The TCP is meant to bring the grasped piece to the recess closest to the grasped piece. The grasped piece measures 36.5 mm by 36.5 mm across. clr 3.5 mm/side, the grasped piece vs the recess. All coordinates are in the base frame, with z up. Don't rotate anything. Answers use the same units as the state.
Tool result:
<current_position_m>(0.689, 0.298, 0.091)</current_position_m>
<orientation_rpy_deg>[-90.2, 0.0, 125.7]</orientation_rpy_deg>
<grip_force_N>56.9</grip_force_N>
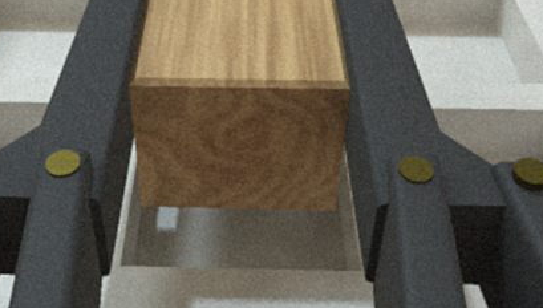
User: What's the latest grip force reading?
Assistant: 56.9 N
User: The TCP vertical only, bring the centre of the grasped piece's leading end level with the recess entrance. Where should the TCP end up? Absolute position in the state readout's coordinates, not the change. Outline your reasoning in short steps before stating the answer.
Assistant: Now at (0.689, 0.298, 0.091)
Move by (0.000, 0.000, -0.003)
x: 0.689 + 0.000 = 0.689
y: 0.298 + 0.000 = 0.298
z: 0.091 - 0.003 = 0.088
Answer: (0.689, 0.298, 0.088)
